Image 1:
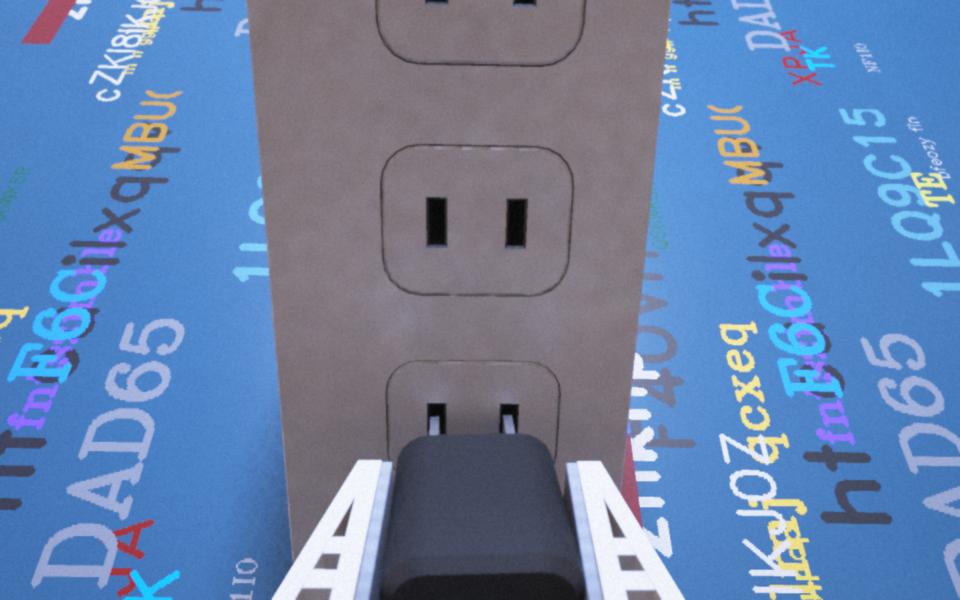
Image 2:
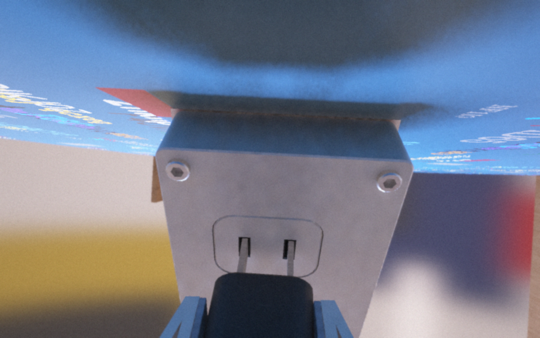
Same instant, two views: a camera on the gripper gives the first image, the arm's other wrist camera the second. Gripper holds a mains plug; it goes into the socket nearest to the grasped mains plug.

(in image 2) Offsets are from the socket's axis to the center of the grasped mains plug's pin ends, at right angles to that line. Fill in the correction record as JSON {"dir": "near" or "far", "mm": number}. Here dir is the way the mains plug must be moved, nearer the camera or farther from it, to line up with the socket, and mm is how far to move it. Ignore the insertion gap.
{"dir": "far", "mm": 1.2}
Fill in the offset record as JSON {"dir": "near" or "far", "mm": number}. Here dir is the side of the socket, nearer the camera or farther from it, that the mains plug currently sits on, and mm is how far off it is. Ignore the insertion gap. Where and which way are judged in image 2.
{"dir": "near", "mm": 1.2}
